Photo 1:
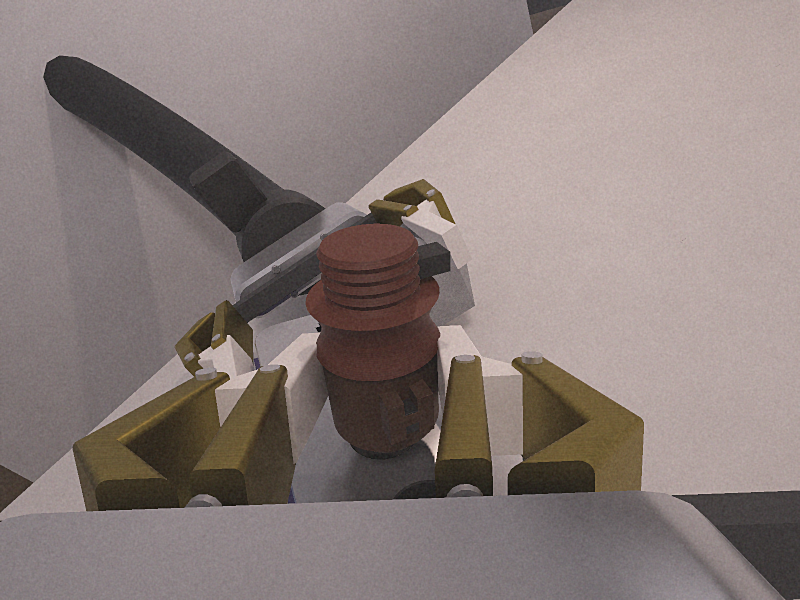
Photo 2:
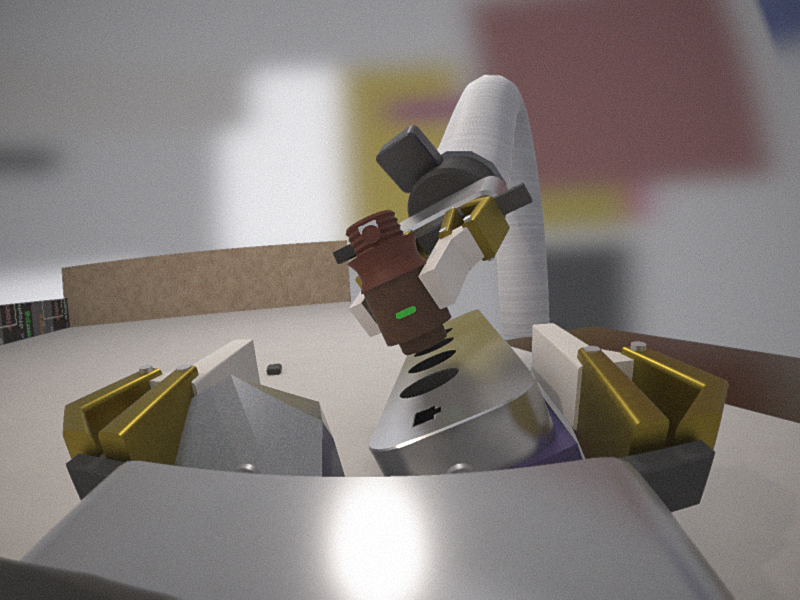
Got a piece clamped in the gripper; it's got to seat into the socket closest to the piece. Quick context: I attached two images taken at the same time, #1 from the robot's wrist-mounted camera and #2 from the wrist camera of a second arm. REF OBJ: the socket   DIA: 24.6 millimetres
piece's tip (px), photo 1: (387, 425)
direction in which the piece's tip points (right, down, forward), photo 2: [0.42, 0.91, 0.04]
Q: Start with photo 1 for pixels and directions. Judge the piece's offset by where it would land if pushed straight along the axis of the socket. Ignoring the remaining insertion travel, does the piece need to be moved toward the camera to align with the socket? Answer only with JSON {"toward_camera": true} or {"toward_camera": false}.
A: {"toward_camera": false}
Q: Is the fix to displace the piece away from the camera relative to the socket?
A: Yes
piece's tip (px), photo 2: (425, 345)
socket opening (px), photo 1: (383, 430)
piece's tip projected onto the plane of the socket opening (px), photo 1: (389, 441)
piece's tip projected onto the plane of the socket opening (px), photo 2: (432, 358)
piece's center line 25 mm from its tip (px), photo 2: (404, 299)
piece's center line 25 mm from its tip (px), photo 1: (381, 368)
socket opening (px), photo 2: (431, 361)
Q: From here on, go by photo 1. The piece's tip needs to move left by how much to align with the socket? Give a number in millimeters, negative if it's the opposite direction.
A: 1.7
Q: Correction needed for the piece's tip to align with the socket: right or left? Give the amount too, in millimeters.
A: 1.7 mm left
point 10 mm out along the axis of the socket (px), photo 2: (423, 342)
